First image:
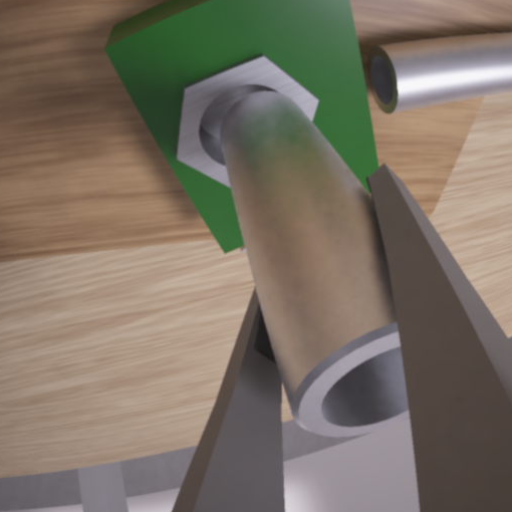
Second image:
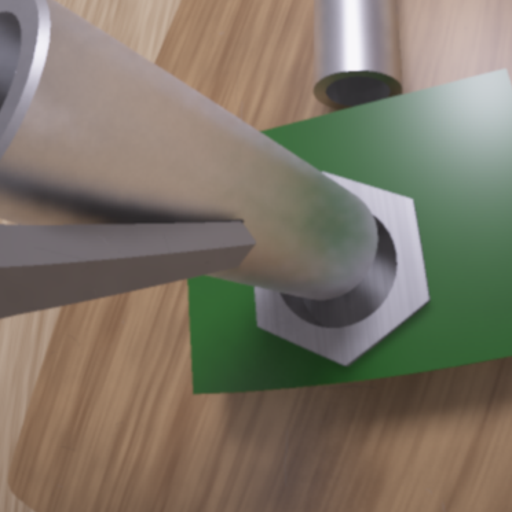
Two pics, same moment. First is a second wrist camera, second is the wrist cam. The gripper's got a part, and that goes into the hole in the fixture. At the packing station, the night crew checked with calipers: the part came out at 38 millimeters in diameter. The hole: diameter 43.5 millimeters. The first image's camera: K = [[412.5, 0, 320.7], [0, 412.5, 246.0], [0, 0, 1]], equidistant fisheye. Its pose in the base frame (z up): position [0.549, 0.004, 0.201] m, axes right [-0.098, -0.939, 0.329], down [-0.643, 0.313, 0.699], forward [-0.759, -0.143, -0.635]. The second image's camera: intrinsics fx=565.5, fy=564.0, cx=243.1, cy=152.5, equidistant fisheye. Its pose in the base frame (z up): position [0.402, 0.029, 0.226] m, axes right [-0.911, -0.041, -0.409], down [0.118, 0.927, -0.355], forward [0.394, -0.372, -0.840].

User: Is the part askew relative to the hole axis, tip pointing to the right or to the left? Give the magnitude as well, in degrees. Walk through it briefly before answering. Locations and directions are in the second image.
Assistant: Tip at [323, 242]
50 mm back along its center line: [238, 206]
If it were straight, that would be at [266, 199]
The difference has a component of 29.4 px to the left
At about 3.67 px/mm, that's 29.4 / 3.67 = 8.0 mm
Its back end leans asin(8.0 / 50) = 9° that way, so its tip points to the right
So: 9 degrees right

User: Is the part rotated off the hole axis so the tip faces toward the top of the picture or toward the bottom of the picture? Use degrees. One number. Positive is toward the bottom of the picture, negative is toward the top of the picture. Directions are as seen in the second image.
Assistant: -1

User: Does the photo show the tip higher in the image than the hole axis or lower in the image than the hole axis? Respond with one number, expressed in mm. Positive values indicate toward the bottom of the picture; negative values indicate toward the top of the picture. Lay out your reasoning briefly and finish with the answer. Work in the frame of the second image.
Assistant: Tip at [323, 242], hole at [334, 265]
Gap along the axis ≈ 9.7 mm
Pushed straight in, it lands at [331, 248]
Its miss has a component of 16.6 px toward the top of the picture
Scale that way ≈ 2.83 px/mm
Offset = 16.6 / 2.83 = 5.9 mm
So: -5.9

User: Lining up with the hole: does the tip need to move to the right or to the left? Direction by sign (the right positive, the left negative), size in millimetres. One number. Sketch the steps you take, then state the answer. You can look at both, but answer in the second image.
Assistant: Tip at [323, 242], hole at [334, 265]
Gap along the axis ≈ 9.7 mm
Pushed straight in, it lands at [331, 248]
Its miss has a component of 2.4 px to the left
Scale that way ≈ 2.82 px/mm
Offset = 2.4 / 2.82 = 0.9 mm
So: 0.9
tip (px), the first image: [263, 133]
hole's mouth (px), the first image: [247, 128]
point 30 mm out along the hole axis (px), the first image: [261, 165]
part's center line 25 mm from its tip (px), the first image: [275, 157]
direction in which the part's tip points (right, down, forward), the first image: [-0.29, -0.59, 0.75]
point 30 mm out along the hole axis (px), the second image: [307, 247]
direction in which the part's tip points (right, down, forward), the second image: [0.55, 0.32, 0.77]
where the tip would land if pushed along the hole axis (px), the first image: [259, 122]
